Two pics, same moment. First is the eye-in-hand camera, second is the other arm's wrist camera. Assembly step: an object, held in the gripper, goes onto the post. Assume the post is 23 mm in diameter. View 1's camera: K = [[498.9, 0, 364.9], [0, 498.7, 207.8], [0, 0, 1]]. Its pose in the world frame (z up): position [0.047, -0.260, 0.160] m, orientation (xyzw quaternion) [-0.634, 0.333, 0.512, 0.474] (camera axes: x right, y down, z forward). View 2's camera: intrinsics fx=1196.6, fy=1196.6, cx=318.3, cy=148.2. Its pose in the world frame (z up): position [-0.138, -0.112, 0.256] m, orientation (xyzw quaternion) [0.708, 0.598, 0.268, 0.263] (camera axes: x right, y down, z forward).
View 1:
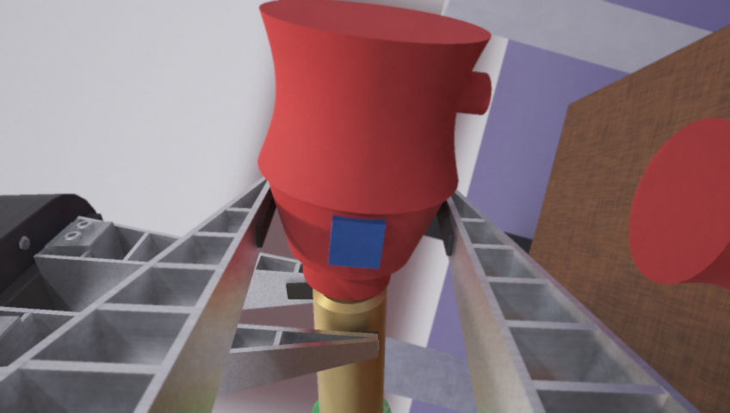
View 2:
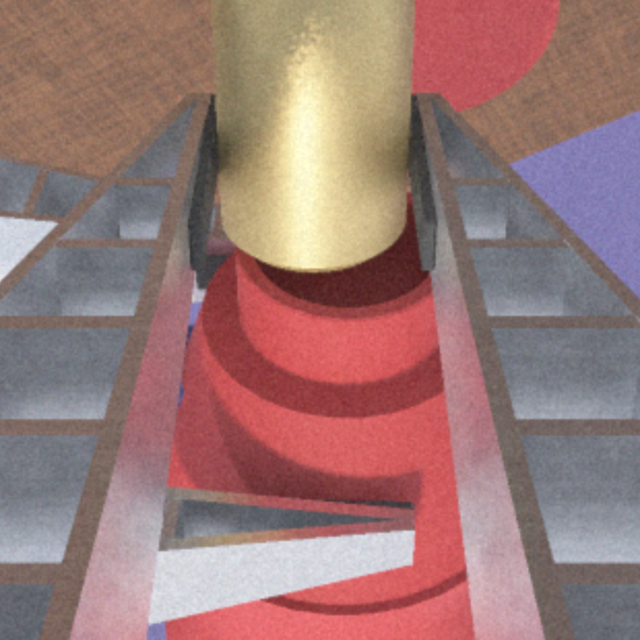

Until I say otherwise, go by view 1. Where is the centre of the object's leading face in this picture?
[346, 272]
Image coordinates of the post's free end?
[349, 284]
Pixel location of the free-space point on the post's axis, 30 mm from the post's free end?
[348, 197]
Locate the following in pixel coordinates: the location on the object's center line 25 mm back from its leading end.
[354, 203]
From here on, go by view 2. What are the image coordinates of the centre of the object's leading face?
[345, 243]
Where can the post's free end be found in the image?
[313, 227]
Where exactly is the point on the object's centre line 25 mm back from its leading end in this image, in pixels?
[341, 380]
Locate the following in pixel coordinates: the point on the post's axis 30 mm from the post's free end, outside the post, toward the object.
[314, 407]
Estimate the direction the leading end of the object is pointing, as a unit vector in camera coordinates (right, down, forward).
[0.01, -0.81, -0.59]
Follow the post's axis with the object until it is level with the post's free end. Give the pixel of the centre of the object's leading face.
[345, 232]
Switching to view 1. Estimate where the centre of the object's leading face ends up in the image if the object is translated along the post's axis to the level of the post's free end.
[346, 276]
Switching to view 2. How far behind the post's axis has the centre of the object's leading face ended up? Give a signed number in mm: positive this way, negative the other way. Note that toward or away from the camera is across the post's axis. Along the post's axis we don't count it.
-1.2
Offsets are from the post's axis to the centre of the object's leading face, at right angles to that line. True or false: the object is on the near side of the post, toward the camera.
True
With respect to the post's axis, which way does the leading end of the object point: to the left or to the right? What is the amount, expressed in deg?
right, 1°
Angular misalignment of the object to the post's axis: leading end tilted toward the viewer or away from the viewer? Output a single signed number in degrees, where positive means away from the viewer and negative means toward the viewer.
-6
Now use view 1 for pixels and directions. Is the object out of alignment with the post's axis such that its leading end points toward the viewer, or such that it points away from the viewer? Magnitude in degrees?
away, 1°
